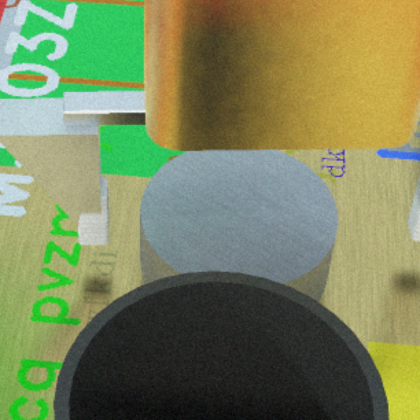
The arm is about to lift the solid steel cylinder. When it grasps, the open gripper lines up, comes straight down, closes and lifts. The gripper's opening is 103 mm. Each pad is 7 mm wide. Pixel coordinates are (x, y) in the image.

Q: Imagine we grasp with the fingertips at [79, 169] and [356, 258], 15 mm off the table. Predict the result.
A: It's held firmly, and lifts cleanly.
